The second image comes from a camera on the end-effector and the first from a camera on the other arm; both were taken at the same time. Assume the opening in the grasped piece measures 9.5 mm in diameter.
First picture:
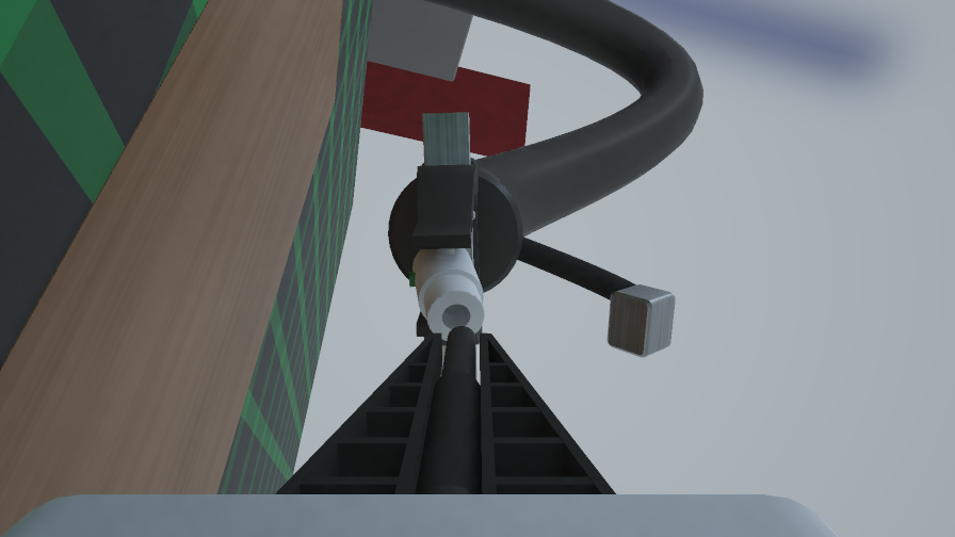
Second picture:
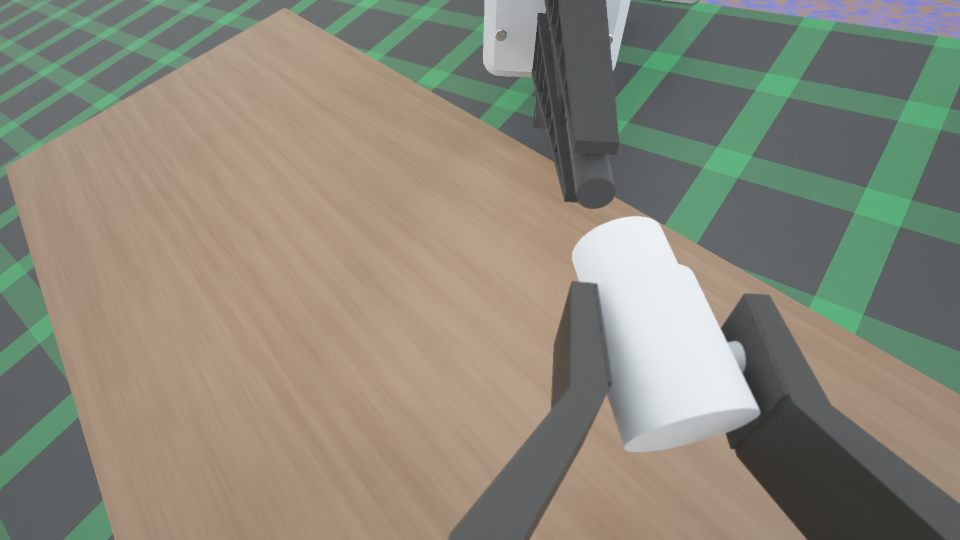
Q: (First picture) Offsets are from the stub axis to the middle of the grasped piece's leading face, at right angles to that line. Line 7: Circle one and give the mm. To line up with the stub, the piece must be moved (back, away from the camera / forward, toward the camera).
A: Back, away from the camera, 3 mm
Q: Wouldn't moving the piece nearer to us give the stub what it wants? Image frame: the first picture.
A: No
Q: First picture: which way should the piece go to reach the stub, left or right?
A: right
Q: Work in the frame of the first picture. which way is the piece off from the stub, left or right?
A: left
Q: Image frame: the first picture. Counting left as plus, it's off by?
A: 2 mm
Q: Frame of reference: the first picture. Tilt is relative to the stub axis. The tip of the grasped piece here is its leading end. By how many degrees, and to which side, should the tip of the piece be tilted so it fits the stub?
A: 11° to the left
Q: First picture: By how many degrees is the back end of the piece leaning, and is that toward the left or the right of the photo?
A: 11°, toward the left.
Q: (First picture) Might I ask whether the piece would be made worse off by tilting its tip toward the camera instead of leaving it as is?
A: No
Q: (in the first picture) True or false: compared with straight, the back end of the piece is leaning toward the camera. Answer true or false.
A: true
